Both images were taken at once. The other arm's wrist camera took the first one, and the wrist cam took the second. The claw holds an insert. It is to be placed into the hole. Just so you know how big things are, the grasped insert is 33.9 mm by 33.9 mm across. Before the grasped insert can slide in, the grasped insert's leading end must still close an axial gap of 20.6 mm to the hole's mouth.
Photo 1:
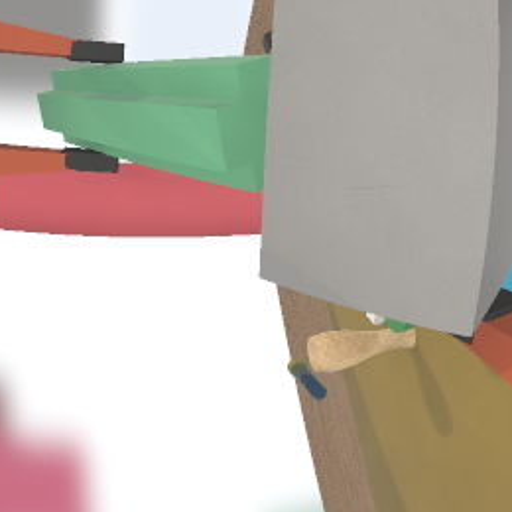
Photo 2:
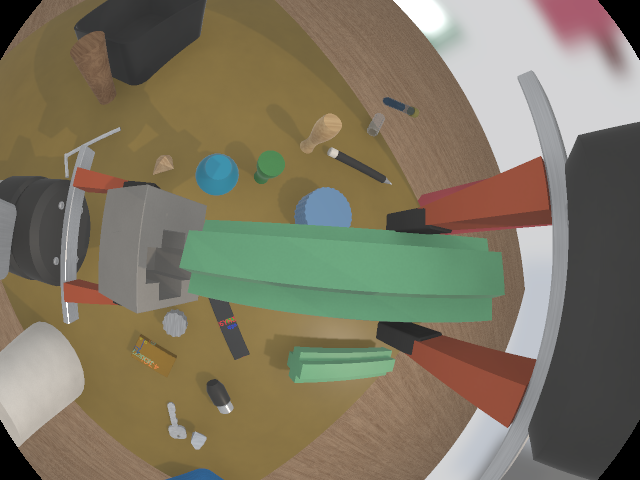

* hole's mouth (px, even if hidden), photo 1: (329, 105)
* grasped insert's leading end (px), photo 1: (267, 122)
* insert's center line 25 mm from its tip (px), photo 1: (205, 117)
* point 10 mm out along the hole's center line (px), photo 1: (295, 103)
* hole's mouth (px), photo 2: (171, 265)
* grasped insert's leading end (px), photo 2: (205, 259)
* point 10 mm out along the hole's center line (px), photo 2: (185, 268)
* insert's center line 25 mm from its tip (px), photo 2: (252, 265)
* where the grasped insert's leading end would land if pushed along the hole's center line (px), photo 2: (176, 254)
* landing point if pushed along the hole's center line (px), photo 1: (334, 128)

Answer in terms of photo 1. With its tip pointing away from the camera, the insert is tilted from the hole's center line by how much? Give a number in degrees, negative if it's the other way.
-1

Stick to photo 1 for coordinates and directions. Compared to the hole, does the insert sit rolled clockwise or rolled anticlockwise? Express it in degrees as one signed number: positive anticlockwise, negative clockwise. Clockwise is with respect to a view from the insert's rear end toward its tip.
-16

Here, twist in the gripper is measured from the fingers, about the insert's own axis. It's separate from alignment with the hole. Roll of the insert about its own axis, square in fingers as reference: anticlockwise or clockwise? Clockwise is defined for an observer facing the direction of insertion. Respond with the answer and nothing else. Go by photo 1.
clockwise

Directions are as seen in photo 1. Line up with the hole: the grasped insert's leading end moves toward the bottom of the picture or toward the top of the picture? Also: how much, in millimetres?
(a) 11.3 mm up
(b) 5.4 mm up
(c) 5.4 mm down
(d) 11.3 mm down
b

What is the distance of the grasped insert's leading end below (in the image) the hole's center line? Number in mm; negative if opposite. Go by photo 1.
+5.4

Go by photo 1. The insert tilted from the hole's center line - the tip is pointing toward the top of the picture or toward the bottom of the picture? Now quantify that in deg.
1° up

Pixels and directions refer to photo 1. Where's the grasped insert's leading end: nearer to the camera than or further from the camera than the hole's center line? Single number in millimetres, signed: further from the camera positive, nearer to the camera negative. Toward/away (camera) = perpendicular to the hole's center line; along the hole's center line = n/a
+2.8

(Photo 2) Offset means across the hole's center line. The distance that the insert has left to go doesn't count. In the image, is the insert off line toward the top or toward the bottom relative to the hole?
Toward the top

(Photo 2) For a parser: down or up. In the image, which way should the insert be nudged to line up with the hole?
down
